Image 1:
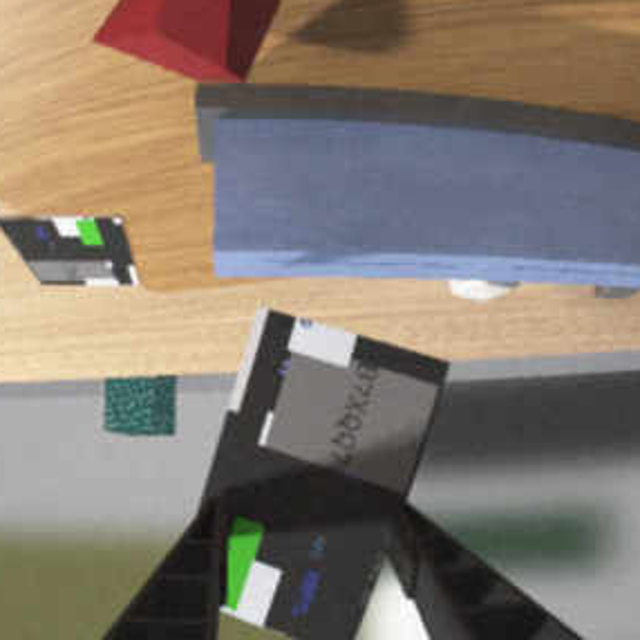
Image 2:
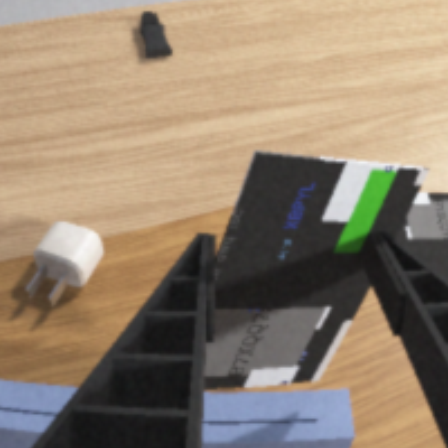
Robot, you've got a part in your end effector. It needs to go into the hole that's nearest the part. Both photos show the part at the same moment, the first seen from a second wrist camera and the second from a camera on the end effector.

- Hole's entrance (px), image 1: [362, 263]
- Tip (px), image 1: [352, 332]
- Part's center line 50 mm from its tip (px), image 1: [297, 510]
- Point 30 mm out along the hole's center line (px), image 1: [368, 375]
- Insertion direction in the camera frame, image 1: [0.00, -0.98, 0.21]
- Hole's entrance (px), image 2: [237, 422]
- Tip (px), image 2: [246, 386]
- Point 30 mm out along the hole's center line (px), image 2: [239, 382]
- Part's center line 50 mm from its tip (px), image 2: [301, 271]
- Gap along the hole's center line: 18 mm
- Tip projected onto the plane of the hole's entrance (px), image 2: [245, 409]
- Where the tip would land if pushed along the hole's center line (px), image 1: [349, 269]
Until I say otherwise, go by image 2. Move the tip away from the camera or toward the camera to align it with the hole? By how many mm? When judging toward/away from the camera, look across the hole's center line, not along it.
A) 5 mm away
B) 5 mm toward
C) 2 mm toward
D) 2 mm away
B
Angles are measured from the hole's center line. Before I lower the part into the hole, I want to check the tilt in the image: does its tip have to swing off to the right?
Yes
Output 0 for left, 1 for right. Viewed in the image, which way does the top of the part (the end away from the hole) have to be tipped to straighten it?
0
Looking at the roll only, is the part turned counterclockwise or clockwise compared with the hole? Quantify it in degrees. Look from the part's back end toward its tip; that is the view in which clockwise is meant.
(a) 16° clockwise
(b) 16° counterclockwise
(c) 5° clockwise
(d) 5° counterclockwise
b
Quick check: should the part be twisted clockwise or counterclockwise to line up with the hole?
clockwise
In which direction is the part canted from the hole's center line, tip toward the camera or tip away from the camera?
Toward
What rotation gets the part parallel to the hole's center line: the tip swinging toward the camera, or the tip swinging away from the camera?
Away
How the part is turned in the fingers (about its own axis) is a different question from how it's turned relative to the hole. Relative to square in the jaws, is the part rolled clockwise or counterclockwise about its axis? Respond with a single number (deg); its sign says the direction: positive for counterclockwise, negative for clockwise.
+18
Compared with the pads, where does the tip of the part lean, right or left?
Left
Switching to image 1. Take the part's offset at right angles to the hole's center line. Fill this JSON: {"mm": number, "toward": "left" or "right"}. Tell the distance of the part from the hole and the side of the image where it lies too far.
{"mm": 4, "toward": "left"}
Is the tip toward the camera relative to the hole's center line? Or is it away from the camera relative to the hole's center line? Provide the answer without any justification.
Away
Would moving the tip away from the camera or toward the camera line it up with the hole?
Toward
